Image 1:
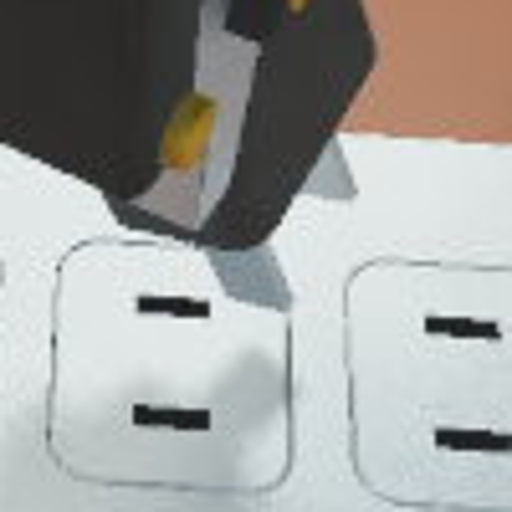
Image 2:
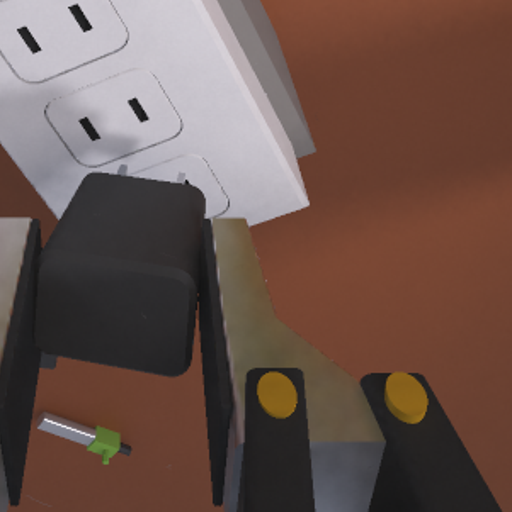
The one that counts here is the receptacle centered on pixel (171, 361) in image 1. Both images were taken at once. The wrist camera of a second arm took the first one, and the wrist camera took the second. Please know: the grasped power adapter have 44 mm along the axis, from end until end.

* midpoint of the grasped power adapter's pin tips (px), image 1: (294, 247)
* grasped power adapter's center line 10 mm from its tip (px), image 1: (263, 176)
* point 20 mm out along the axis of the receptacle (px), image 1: (198, 229)
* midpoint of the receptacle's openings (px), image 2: (113, 119)
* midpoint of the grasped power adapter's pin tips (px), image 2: (152, 182)
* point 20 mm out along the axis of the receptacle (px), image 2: (109, 190)
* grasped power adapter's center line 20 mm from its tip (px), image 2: (137, 230)
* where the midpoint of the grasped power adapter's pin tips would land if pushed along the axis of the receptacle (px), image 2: (151, 141)
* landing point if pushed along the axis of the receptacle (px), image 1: (272, 325)
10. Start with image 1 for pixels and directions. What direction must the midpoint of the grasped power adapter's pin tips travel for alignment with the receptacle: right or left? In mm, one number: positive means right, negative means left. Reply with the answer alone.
-8
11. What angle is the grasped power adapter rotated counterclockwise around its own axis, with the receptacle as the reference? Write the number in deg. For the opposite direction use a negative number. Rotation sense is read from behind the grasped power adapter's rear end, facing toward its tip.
-29
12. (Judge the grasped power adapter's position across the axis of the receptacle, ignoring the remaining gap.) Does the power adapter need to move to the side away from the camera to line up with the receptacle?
No
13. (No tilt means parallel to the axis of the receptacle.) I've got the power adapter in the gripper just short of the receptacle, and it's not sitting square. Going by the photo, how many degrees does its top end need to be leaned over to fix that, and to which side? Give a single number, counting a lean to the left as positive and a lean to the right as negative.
-24°
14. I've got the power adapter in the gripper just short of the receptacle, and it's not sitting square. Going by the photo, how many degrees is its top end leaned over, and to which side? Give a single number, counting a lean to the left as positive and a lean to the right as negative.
24°
